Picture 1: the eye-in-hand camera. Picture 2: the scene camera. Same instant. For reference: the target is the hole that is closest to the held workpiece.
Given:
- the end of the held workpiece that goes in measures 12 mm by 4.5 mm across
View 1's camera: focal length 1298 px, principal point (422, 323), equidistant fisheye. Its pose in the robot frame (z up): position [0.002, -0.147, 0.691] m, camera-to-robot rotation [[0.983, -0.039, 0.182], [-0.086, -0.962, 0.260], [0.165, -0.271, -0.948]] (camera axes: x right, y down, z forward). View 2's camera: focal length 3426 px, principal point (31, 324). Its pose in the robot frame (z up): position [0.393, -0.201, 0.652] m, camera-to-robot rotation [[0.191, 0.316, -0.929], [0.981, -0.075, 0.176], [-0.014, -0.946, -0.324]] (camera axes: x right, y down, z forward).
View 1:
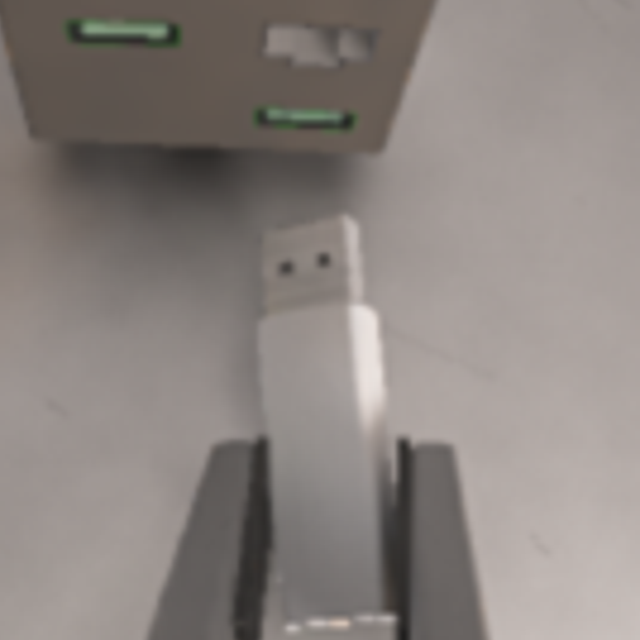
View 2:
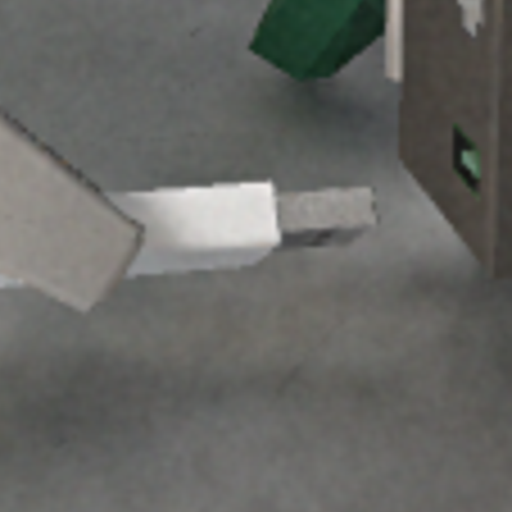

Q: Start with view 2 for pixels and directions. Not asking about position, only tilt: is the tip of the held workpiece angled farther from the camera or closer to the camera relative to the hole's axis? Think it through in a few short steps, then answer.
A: If it were straight, the held workpiece would be seen about 78° from end-on
It's seen about 73° from end-on
Its tail end leans 78 - 73 = 5° closer to the camera, so its tip points farther from the camera
So: Farther
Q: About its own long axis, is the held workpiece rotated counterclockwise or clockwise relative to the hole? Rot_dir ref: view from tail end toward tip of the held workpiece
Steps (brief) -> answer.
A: Across its tip, its midline runs from (359, 196) to (364, 234)
Matched to the hole, that would run from (362, 197) to (361, 233)
So it's rolled about 29° counterclockwise
So: Counterclockwise
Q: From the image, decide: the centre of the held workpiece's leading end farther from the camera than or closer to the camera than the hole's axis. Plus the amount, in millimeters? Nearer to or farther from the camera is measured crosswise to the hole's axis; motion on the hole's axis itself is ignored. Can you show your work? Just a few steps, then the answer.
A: View 2: tip at (362, 215), hole at (465, 159)
View 1: tip at (308, 227), hole at (304, 119)
Let g be the gap along the axis, d the offset away from view 2's camera, and s the offset downward in view 2
s ≈ 6.0 mm
In view 2 it looks 12.5 mm out along the axis: 0.97 g + 0.23 d = 12.5
In view 1 it looks 0.9 mm across the axis (right is positive): -0.97 d + 0.23 s = 0.9
Solving: g = 12.8 mm, d = 0.5 mm
So: Farther, 0.5 mm
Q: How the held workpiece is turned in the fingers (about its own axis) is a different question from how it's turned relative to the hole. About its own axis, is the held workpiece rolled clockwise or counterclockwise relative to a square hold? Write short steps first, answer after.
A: Across its tip, its midline runs from (359, 196) to (364, 234)
Square in the fingers, that would run from (361, 196) to (362, 234)
So it's rolled about 19° counterclockwise
So: Counterclockwise
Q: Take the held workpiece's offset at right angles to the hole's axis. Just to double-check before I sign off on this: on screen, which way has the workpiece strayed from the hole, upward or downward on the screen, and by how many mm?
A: Downward, 6.0 mm
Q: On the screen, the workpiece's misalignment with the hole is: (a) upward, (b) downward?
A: (b) downward
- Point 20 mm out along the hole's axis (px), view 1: (301, 265)
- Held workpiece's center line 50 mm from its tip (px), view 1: (343, 613)
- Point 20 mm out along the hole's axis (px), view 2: (300, 167)
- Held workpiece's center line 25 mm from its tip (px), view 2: (158, 232)
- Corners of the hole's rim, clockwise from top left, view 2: (454, 123), (479, 153), (478, 196), (453, 166)
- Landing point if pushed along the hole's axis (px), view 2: (467, 210)
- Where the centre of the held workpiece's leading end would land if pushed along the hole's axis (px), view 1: (310, 138)
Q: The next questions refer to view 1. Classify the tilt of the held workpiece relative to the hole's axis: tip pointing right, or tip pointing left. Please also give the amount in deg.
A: Left, 6°
